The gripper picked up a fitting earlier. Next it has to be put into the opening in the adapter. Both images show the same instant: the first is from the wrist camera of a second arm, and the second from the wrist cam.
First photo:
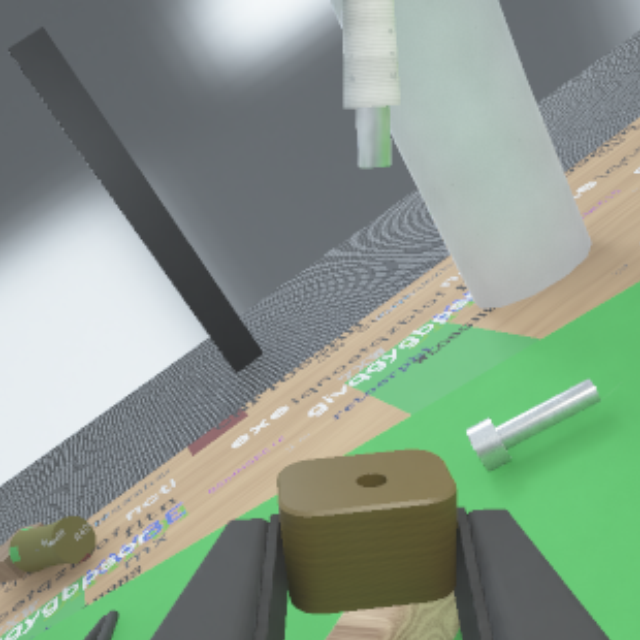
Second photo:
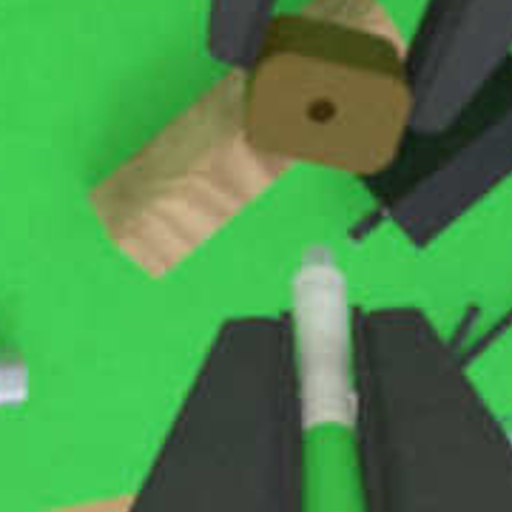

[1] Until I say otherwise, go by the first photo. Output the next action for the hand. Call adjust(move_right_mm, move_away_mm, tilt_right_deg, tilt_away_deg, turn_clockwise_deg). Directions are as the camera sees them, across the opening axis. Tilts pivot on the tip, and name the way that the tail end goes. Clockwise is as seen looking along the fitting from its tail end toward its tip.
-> adjust(-2.4, 0.1, 0, 0, 0)
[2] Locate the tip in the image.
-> (375, 166)
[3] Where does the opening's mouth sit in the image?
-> (371, 480)
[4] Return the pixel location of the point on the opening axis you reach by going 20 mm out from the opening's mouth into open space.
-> (363, 337)
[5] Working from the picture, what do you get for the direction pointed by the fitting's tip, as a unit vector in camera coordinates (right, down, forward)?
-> [0.06, 0.88, 0.46]
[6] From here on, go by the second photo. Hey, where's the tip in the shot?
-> (317, 256)
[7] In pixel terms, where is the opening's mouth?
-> (321, 111)
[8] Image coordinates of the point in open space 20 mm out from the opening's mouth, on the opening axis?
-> (327, 179)
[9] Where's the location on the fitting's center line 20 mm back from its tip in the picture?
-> (324, 366)
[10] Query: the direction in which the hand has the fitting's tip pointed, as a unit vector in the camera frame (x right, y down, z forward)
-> [0.01, -0.60, 0.80]
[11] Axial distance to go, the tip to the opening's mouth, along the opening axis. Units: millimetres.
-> 40 mm
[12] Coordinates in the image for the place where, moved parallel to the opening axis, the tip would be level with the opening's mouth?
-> (307, 105)
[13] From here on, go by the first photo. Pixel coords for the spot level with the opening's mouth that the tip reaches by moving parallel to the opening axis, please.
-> (389, 479)
